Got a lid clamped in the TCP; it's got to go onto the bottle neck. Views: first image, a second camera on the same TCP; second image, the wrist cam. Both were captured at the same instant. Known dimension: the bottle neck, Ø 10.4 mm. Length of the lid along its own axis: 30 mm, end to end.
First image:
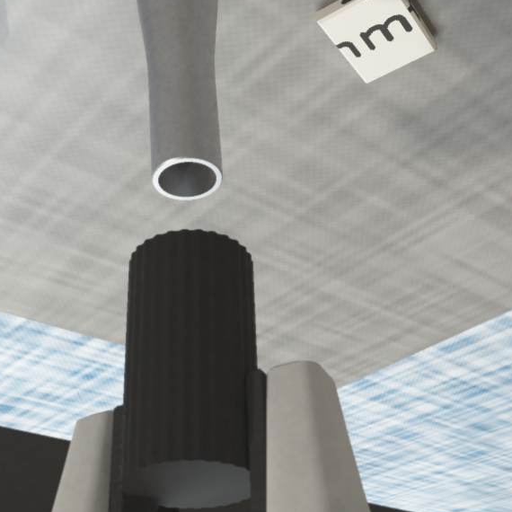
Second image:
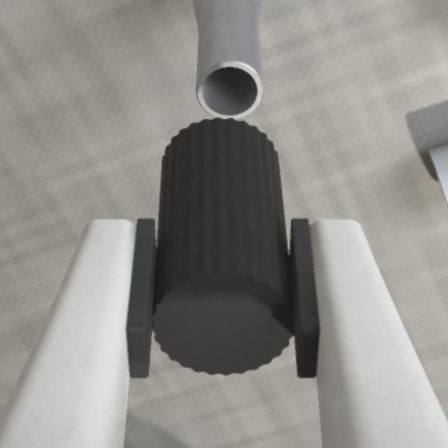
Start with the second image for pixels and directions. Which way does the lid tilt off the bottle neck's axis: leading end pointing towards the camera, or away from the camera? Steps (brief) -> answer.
If it were straight, the lid would be seen about 33° from end-on
It's seen about 37° from end-on
Its tail end leans 37 - 33 = 4° away from the camera, so its leading end points towards the camera
Final answer: towards
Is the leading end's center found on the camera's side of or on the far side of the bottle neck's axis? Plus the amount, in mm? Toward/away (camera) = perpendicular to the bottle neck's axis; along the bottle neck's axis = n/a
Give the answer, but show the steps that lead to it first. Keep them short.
The second image: leading end at (220, 165), bottle neck at (229, 91)
The first image: leading end at (191, 265), bottle neck at (187, 179)
Let g be the gap along the axis, d the offset away from the second image's camera, and s the offset to the right in the second image
s ≈ -1.4 mm
In the second image it looks 10.3 mm out along the axis: 0.48 g + 0.88 d + 0.01 s = 10.3
In the first image it looks 11.2 mm out along the axis: 0.8 g - 0.52 d + 0.28 s = 11.2
Solving: g = 16.3 mm, d = 2.8 mm
Final answer: 2.8 mm to the far side
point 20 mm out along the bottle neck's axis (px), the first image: (194, 301)
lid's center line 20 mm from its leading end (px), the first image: (191, 403)
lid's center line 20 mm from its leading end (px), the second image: (222, 263)
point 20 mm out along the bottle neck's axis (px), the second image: (230, 162)
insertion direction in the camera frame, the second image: [0.00, -0.49, 0.87]
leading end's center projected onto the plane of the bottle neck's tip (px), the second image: (220, 108)
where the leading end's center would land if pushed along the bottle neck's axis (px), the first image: (185, 166)
